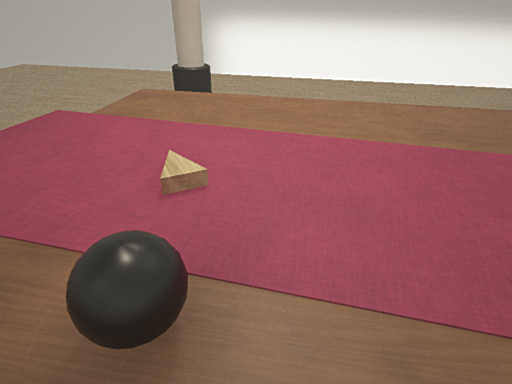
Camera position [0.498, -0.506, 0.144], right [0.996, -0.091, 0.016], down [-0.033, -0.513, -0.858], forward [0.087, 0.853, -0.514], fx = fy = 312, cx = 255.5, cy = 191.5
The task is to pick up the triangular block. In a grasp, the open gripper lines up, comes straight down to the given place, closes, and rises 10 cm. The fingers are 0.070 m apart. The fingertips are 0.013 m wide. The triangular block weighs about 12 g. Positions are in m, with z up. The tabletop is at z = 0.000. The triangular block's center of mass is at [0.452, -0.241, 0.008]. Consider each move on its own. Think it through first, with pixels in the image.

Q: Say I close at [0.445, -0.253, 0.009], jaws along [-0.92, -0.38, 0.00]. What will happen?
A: Open fingertips: [129, 186] and [206, 170]
Their height above the table: 0.009 m
Way in: clear.
The fingers overlap it by 0.007 m from their tips.
Width at the pads: 0.039 m
Once gripped, the pads press on it about 5° from head-on.
Weight: about 12 g
Center of mass: [179, 172], 0.008 m horizontally from the middle of where it's gripped
The pads can hold that.
Answer: It's held firmly, and lifts cleanly.

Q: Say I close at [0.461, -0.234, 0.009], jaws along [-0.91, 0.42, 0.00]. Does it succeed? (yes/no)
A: Open fingertips: [158, 162] and [222, 174]
Their height above the table: 0.009 m
Way in: clear.
The fingers overlap it by 0.007 m from their tips.
Width at the pads: 0.023 m
Once gripped, the pads press on it about 20° from head-on.
Weight: about 12 g
Center of mass: [179, 172], 0.010 m horizontally from the middle of where it's gripped
The pads can hold that.
Answer: yes
